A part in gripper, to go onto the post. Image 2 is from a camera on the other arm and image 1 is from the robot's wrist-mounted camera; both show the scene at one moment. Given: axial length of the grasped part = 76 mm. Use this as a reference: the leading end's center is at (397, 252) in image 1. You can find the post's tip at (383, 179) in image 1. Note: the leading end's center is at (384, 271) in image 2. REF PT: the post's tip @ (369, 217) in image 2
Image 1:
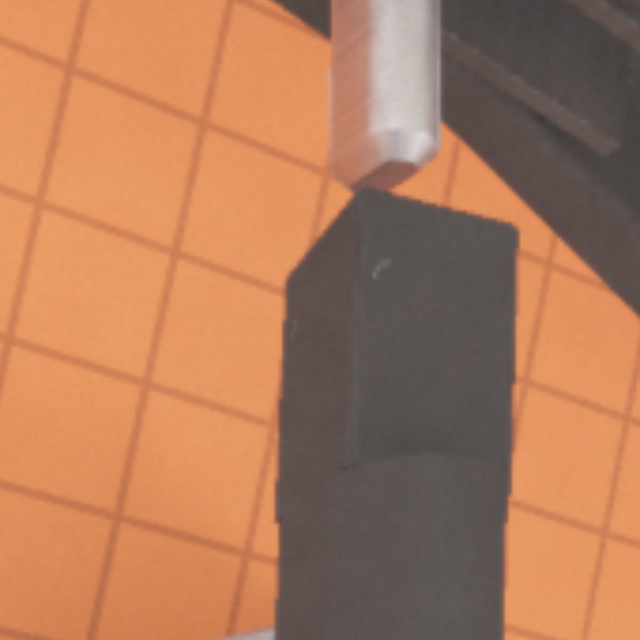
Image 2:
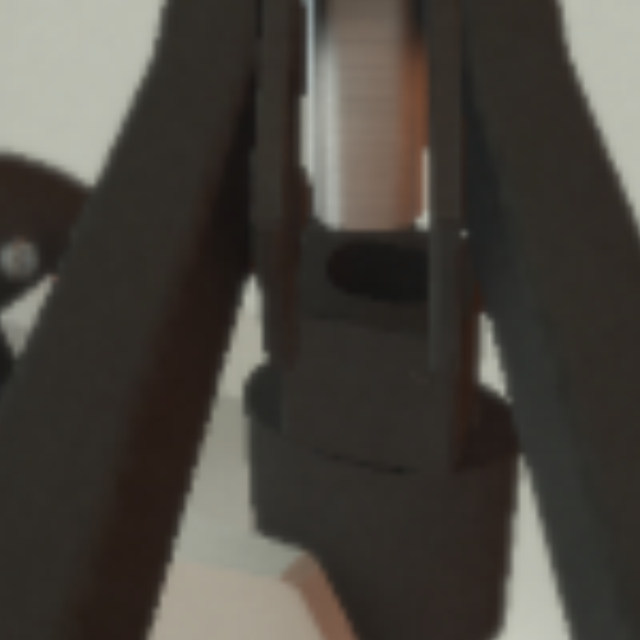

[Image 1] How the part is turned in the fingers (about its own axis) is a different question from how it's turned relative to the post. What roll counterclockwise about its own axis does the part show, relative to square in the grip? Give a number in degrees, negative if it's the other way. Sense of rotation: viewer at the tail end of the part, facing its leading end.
-26

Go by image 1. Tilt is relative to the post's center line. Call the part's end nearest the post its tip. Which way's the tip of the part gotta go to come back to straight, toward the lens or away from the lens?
Toward

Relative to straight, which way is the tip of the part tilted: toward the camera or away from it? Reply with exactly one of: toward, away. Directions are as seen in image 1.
away

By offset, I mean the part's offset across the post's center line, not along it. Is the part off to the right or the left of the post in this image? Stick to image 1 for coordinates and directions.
The right

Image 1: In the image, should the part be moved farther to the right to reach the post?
No

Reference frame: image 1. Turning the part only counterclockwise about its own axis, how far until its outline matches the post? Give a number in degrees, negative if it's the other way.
-13

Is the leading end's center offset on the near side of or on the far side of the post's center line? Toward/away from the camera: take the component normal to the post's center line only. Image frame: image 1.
far side

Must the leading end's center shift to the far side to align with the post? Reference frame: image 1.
no

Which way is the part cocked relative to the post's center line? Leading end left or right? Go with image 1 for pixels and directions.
right

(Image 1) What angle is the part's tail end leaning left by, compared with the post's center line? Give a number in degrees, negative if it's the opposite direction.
2

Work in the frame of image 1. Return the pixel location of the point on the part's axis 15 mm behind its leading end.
(389, 457)

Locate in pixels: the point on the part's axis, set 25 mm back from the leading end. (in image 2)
(382, 451)

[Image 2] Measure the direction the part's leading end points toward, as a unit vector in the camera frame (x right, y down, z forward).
[0.02, -0.77, -0.63]

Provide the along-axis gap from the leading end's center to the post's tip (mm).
4.2

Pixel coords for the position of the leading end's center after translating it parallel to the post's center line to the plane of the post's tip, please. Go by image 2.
(384, 235)

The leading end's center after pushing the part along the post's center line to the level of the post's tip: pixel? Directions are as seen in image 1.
(397, 194)
